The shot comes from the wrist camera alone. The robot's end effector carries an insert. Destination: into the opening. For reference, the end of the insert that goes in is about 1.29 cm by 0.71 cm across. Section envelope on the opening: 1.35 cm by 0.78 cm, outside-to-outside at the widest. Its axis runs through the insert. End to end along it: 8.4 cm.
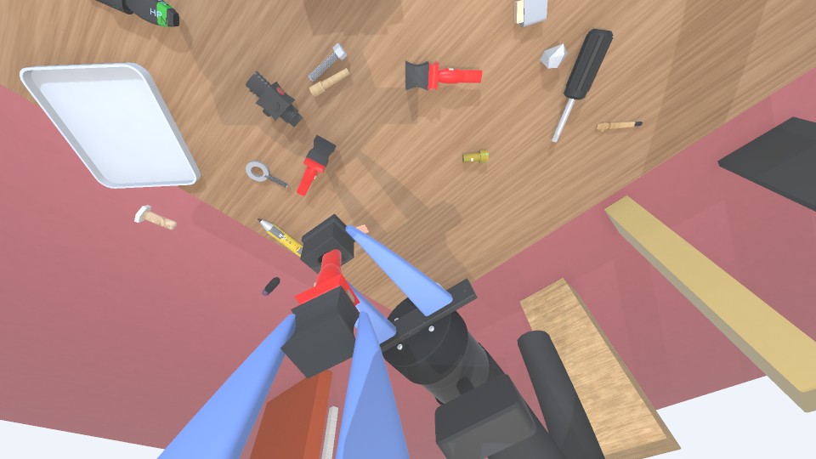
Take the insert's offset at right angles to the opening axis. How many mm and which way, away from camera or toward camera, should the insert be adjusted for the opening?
5 mm away from the camera.

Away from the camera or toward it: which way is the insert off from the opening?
toward

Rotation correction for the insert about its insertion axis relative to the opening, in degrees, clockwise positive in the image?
-12

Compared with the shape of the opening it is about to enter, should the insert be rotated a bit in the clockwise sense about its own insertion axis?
No

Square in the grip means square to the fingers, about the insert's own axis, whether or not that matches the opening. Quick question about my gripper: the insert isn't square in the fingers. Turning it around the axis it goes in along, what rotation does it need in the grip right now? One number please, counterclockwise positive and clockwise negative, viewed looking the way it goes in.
-23°

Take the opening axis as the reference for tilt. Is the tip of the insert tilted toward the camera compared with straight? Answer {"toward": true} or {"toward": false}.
{"toward": false}

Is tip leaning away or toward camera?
away

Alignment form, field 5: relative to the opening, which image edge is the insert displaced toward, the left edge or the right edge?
Right edge

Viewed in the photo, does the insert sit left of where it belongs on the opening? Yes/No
No

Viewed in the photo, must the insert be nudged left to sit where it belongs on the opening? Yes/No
Yes
